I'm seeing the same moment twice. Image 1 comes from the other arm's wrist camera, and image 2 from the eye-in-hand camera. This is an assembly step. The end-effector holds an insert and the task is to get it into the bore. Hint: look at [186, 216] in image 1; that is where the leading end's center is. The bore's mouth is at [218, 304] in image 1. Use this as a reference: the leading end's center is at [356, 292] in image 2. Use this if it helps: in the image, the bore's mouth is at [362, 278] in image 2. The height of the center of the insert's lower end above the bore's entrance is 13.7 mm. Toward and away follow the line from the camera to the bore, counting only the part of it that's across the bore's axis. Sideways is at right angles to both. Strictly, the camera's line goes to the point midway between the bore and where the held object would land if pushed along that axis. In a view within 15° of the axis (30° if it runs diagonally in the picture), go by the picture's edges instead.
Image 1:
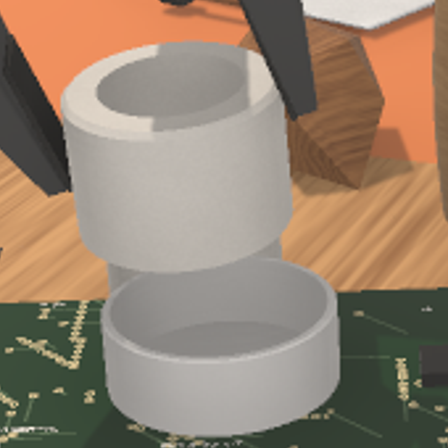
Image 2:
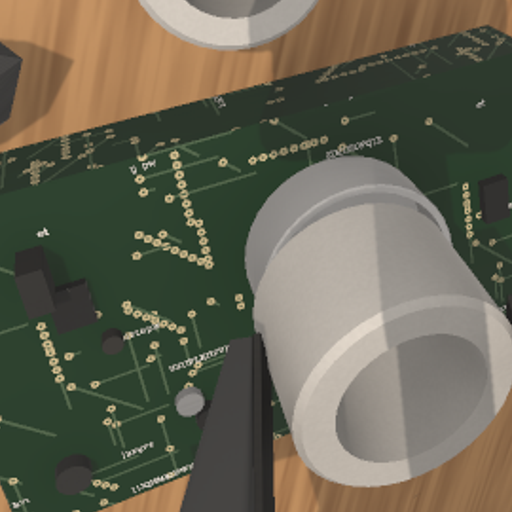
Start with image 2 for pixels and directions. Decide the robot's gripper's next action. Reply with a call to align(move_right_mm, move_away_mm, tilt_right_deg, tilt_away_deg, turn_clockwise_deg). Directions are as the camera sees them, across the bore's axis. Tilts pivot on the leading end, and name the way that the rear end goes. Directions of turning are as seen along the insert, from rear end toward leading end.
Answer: align(2.4, 9.3, 3, -5, 0)
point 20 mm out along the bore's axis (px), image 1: [211, 200]
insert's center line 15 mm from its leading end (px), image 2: [386, 350]
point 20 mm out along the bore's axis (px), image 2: [401, 337]
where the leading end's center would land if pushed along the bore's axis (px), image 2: [331, 254]
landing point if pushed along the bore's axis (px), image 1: [191, 285]
